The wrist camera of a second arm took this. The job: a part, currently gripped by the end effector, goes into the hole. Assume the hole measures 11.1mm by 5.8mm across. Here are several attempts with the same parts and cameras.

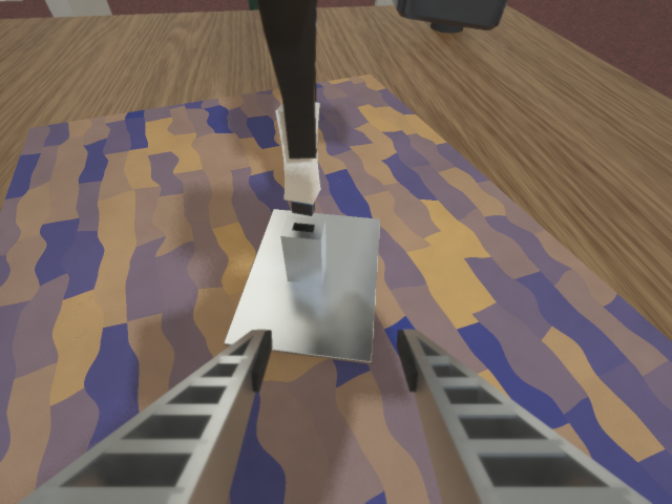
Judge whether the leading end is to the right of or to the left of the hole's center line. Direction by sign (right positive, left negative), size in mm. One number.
0.7

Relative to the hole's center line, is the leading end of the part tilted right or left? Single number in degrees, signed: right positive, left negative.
-1
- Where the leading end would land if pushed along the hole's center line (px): (304, 220)

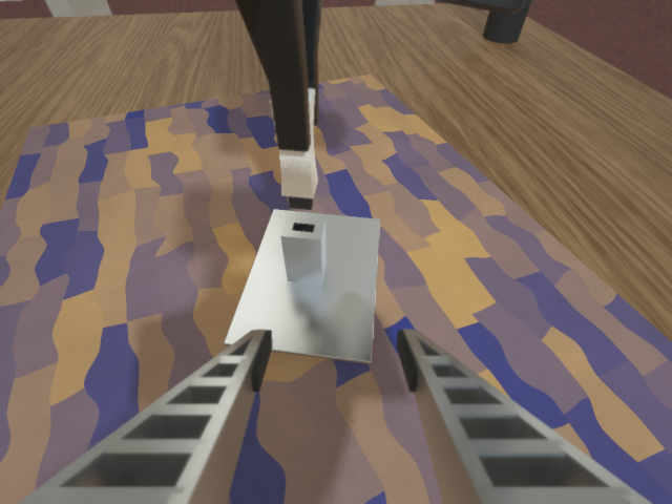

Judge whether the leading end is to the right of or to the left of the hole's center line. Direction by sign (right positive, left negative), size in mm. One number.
0.0

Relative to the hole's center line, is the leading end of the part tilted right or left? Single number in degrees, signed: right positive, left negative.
0
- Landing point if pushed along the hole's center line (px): (303, 227)

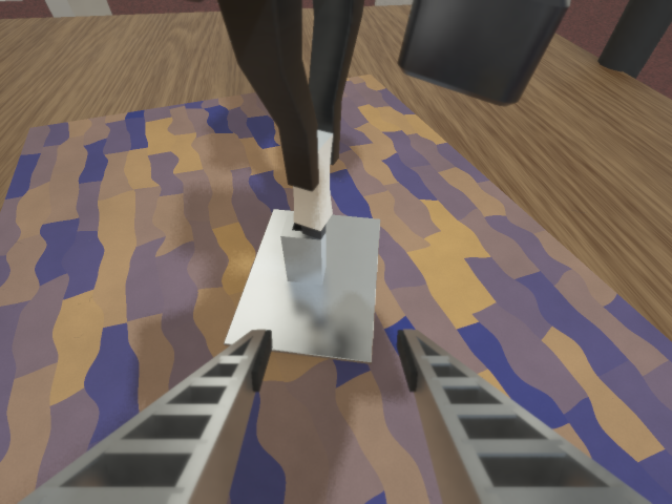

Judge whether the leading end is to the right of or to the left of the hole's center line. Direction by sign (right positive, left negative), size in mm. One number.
5.1

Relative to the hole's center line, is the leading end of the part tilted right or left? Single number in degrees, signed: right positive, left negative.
0
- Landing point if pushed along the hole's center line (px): (314, 233)
